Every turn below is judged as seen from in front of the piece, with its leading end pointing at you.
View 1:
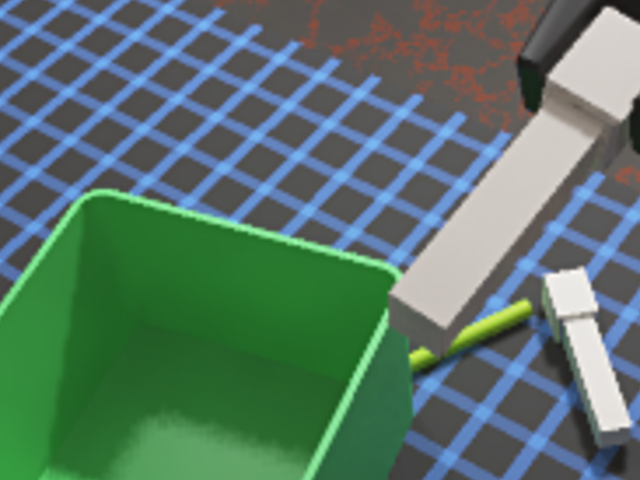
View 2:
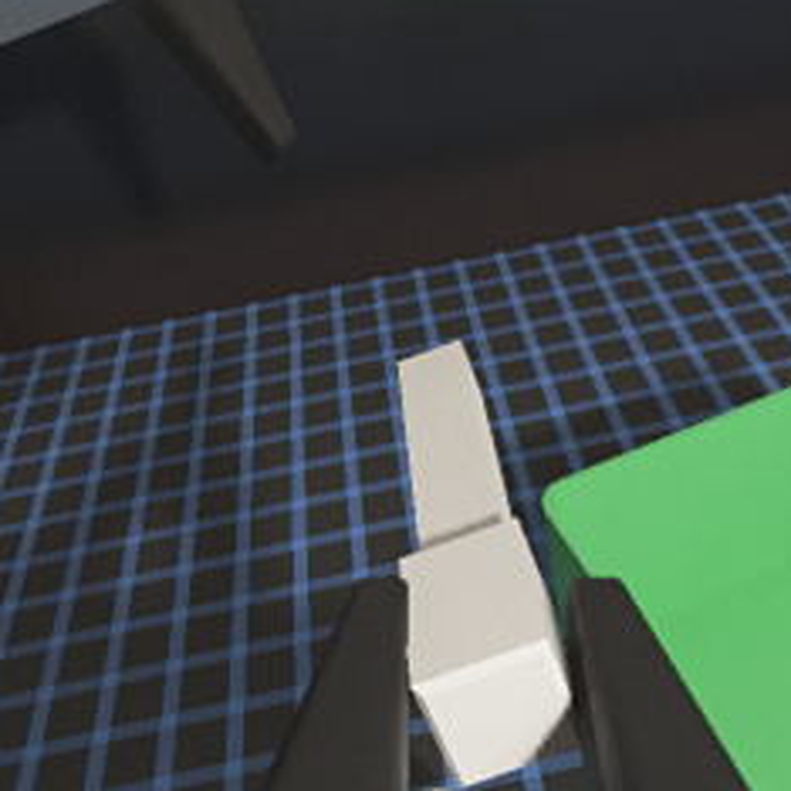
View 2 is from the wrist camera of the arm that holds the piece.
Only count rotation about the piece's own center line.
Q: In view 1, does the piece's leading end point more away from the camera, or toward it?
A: toward
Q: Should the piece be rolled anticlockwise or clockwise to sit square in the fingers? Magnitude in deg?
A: anticlockwise, 20°
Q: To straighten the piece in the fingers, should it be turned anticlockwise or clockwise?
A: anticlockwise
